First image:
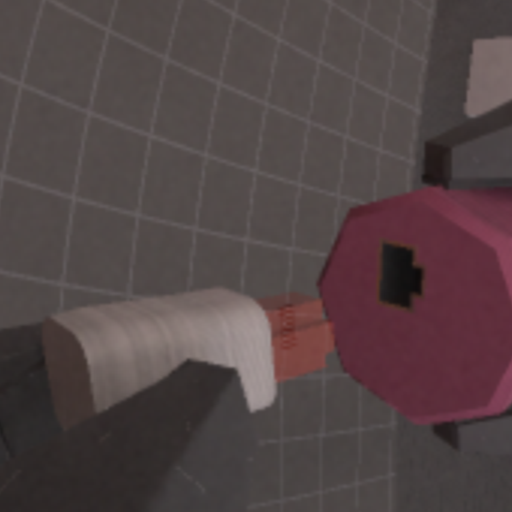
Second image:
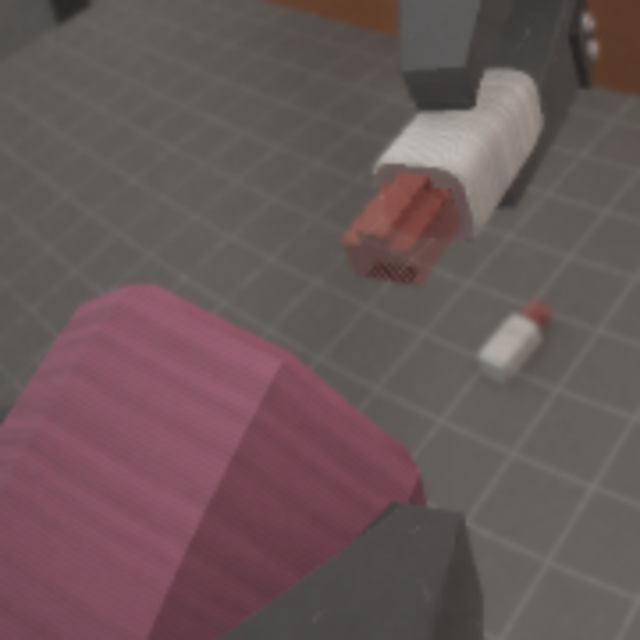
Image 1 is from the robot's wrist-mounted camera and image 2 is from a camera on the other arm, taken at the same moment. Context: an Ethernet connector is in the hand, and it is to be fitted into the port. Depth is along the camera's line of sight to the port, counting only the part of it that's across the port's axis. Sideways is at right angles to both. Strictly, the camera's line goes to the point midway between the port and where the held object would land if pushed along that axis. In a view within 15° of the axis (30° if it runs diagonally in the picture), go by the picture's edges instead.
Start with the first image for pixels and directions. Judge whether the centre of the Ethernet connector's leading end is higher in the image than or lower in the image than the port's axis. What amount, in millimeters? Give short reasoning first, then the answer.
Tip at (310,328), port at (396,275)
Gap along the axis ≈ 29.1 mm
Pushed straight in, it lands at (395,299)
Its miss has a component of 21.8 px down in the image
Scale that way ≈ 5.1 px/mm
Offset = 21.8 / 5.1 = 4.3 mm
Answer: lower, 4.3 mm

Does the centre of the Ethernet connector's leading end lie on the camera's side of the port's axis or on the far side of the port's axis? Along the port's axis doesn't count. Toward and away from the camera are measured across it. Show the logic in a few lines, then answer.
The first image: tip at (310,328), port at (396,275)
The second image: tip at (380,264), port at (318,444)
Let g be the gap along the axis, d the offset away from the first image's camera, and s the offset downward in the first image
s ≈ 4.3 mm
In the first image it looks 17.1 mm out along the axis: 0.52 g + 0.85 d - 0.02 s = 17.1
In the second image it looks 26.6 mm out along the axis: 0.95 g - 0.31 d - 0.07 s = 26.6
Solving: g = 29.1 mm, d = 2.4 mm
Answer: far side

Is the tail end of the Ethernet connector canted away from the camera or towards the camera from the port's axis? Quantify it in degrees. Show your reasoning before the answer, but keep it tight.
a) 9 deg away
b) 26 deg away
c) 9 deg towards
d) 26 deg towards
If it were straight, the Ethernet connector would be seen about 39° from end-on
It's seen about 48° from end-on
Its tail end leans 48 - 39 = 9° away from the camera, so its tip points towards the camera
Answer: a
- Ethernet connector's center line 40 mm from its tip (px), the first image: (105,378)
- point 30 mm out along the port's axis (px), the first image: (308,301)
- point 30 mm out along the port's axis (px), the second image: (410,263)
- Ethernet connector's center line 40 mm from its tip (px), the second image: (486,119)
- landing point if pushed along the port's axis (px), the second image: (289,436)

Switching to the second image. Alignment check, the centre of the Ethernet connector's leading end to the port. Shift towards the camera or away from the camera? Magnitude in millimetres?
towards, 3.3 mm

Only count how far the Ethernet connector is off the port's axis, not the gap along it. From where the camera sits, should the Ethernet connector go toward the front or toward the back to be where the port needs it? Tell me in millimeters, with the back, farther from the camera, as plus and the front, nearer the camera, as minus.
-3.3 mm
